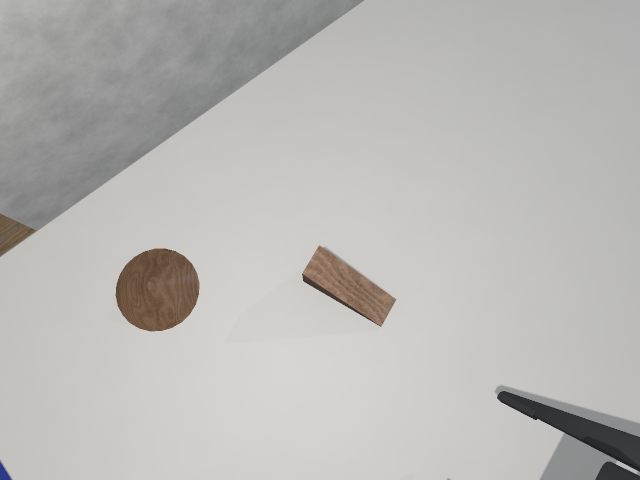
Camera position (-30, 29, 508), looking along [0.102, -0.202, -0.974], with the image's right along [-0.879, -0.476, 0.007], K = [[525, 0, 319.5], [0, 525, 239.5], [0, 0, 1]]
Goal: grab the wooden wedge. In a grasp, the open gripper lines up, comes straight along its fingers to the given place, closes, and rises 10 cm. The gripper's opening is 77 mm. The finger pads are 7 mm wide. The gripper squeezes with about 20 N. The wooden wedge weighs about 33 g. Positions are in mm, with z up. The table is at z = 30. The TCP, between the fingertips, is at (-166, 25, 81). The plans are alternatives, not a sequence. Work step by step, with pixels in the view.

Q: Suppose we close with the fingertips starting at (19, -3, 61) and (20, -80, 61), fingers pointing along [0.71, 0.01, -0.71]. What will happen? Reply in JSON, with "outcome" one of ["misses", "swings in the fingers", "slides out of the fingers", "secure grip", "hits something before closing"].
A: Open fingertips: (283, 299) and (325, 222)
Their height above the table: 31 mm
Way in: clear.
The fingers overlap it by 16 mm from their tips.
Width at the pads: 28 mm
Once gripped, the pads press on it head-on.
Weight: about 33 g
Center of mass: (338, 281)
The pads can hold that.
Answer: {"outcome": "secure grip"}

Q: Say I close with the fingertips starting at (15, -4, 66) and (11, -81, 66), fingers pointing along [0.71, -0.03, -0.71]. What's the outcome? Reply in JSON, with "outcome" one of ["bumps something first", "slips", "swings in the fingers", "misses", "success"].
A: Open fingertips: (287, 301) and (334, 225)
Their height above the table: 36 mm
Way in: clear.
The fingers overlap it by 8 mm from their tips.
Width at the pads: 28 mm
Once gripped, the pads press on it head-on.
Weight: about 33 g
Center of mass: (338, 281)
The pads can hold that.
Answer: {"outcome": "success"}

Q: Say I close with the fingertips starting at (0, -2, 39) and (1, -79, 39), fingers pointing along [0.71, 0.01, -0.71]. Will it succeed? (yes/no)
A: Open fingertips: (303, 314) and (342, 239)
Their height above the table: 9 mm
Way in: clear.
The fingers overlap it by 28 mm from their tips.
Width at the pads: 27 mm
Once gripped, the pads press on it head-on.
Weight: about 33 g
Center of mass: (338, 281)
The pads can hold that.
Answer: yes

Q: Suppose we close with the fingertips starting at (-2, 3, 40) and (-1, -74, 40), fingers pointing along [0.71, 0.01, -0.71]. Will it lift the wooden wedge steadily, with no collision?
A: Open fingertips: (302, 320) and (341, 244)
Their height above the table: 10 mm
Way in: clear.
The fingers overlap it by 26 mm from their tips.
Width at the pads: 27 mm
Once gripped, the pads press on it head-on.
Weight: about 33 g
Center of mass: (338, 281)
The pads can hold that.
Answer: Yes.
